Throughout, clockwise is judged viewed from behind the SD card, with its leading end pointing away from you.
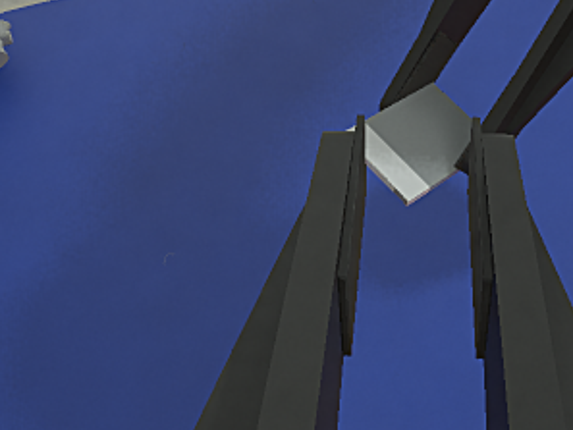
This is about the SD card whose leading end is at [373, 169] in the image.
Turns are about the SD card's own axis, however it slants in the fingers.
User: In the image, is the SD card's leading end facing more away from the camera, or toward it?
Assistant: toward
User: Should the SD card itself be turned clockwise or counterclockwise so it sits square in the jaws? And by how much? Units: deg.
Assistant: clockwise, 14 deg
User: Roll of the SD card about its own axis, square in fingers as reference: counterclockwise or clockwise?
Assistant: counterclockwise
